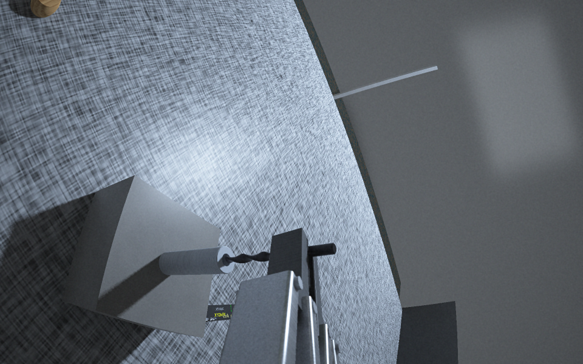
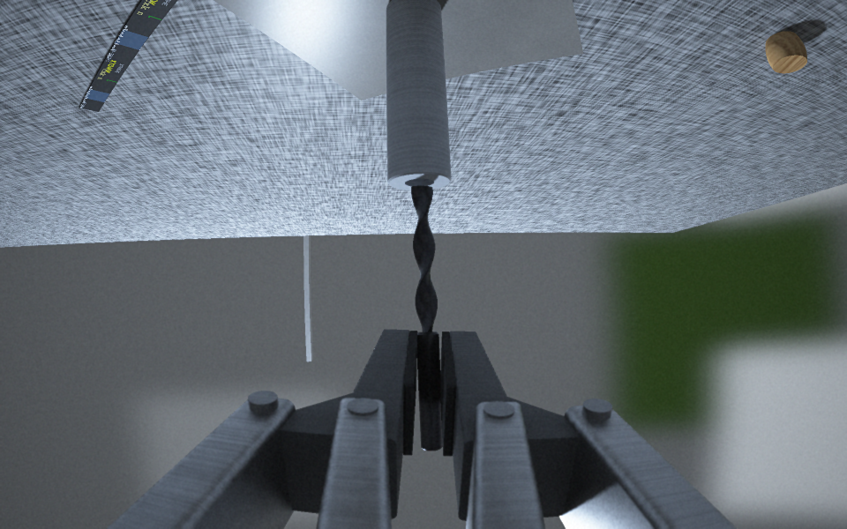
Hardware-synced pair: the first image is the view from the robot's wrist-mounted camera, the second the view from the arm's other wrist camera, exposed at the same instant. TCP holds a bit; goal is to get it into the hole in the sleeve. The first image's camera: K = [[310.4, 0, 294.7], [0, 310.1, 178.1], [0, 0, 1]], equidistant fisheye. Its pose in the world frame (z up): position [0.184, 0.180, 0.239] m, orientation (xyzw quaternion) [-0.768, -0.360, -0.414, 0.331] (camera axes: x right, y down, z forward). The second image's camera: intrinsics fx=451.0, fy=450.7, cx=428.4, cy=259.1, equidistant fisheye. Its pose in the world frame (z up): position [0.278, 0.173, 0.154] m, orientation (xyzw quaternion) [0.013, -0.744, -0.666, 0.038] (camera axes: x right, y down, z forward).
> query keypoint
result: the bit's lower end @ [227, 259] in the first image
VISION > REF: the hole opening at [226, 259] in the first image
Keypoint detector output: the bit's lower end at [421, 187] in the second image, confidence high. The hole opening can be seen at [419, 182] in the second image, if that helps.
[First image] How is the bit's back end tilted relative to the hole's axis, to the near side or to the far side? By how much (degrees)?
0°
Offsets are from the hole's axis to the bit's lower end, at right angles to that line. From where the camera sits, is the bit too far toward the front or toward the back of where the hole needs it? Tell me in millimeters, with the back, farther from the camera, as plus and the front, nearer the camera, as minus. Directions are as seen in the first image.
-0.7 mm
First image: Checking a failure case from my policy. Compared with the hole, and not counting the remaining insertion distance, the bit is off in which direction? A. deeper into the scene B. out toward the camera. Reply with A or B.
B
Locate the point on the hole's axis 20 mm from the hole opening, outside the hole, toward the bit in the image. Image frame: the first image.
[255, 257]
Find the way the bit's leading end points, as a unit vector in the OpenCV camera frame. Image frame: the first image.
[-0.87, 0.21, 0.44]
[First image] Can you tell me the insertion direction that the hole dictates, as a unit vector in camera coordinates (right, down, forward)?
[-0.87, 0.21, 0.44]
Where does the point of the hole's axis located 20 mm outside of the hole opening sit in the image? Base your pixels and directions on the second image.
[422, 264]
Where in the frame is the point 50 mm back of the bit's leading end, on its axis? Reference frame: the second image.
[430, 395]
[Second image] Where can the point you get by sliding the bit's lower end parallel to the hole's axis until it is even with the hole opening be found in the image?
[421, 182]
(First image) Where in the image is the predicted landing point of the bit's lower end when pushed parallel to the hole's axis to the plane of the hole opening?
[225, 259]
